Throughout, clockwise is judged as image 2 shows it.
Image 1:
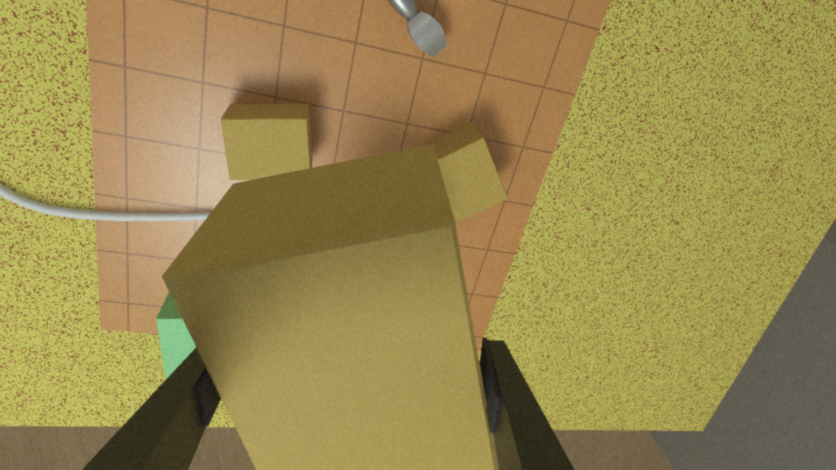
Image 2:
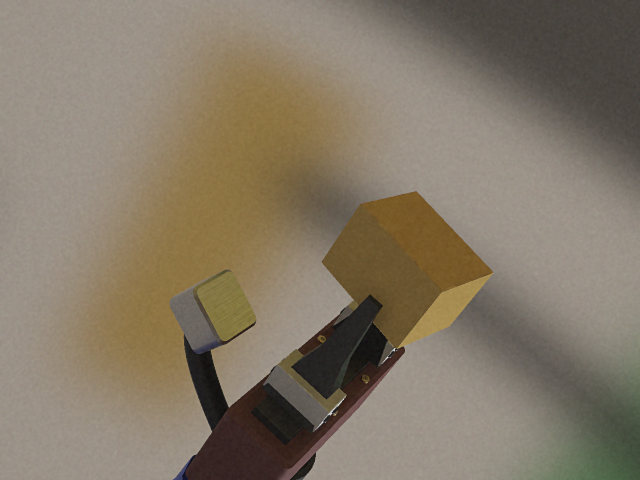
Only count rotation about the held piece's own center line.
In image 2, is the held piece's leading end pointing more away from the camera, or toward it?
Toward

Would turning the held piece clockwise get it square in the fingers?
No
